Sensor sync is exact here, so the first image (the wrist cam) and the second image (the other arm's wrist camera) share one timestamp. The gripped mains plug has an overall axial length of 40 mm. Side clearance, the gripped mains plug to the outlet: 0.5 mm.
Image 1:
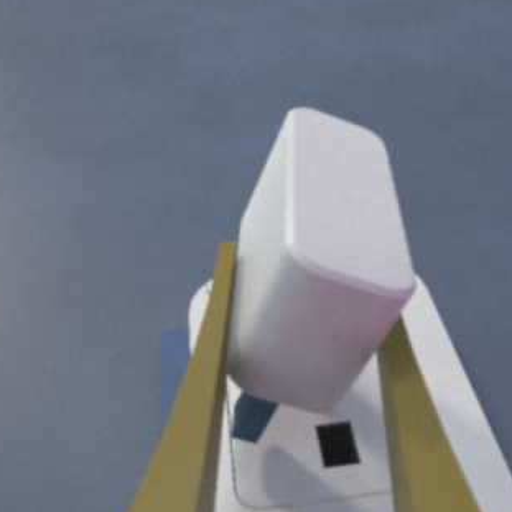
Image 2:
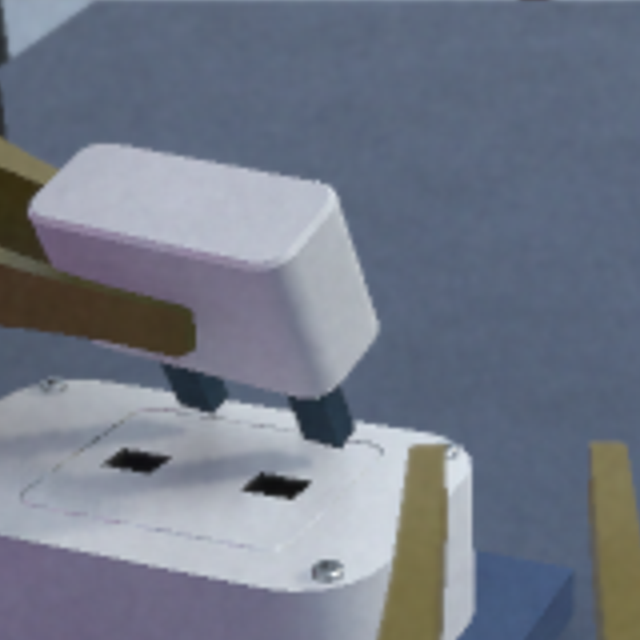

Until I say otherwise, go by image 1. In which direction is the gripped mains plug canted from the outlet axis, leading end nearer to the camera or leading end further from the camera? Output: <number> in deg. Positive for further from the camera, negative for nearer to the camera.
-1
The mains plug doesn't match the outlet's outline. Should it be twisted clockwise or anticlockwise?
anticlockwise
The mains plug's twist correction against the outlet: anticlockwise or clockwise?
The twist correction is anticlockwise.
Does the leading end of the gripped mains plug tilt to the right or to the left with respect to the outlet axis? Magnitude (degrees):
23 degrees left
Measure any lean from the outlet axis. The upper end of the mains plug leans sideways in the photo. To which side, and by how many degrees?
Right, 23°
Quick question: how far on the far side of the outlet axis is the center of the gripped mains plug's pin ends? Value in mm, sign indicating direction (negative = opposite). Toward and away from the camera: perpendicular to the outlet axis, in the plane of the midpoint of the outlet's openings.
1.4
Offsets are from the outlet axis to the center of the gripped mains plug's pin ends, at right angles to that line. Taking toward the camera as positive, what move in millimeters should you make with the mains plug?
1.4 mm
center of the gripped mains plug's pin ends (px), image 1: (247, 373)
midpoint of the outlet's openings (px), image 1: (324, 389)
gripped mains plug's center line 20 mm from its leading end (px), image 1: (292, 288)
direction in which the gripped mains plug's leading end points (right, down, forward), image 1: [-0.37, 0.75, 0.55]
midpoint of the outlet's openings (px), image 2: (205, 473)
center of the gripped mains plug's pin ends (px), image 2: (266, 419)
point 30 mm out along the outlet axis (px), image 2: (184, 265)
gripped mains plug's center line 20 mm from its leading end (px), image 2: (224, 315)
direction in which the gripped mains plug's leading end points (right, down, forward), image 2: [0.19, 0.68, 0.70]
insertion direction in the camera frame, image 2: [0.02, 0.90, 0.43]
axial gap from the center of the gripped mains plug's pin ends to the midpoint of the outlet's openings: 3.1 mm
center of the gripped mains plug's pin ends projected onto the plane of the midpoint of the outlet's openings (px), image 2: (268, 439)
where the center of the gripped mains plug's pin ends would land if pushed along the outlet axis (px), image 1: (248, 385)
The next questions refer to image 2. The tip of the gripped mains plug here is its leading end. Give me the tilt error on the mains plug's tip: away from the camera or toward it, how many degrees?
Away from the camera, 18°
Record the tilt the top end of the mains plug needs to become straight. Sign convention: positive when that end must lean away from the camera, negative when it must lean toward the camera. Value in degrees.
18°
